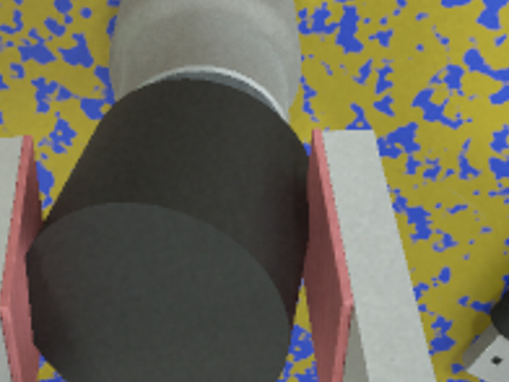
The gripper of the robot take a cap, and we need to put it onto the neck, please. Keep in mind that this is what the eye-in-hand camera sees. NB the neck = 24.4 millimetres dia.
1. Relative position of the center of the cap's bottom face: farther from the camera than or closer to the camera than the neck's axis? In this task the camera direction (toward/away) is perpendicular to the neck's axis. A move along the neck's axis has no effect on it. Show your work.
Leading end at [199, 179], neck at [200, 147]
Gap along the axis ≈ 9.3 mm
Pushed straight on, it lands at [201, 140]
Its miss has a component of 7.6 px closer to the camera
Scale that way ≈ 6.36 px/mm
Offset = 7.6 / 6.36 = 1.2 mm
So: Closer
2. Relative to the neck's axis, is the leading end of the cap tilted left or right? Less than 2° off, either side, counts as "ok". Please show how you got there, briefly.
Leading end at [199, 179]
20 mm back along its center line: [162, 283]
If it were straight, that would be at [195, 284]
The difference has a component of 32.5 px left
At about 9.22 px/mm, that's 32.5 / 9.22 = 3.5 mm
Its back end leans asin(3.5 / 20) = 10° that way, so its leading end points right
So: Right
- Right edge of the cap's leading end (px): [315, 197]
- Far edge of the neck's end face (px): [197, 219]
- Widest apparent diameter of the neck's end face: 174 px
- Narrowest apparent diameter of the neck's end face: 147 px
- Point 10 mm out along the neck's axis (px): [198, 190]
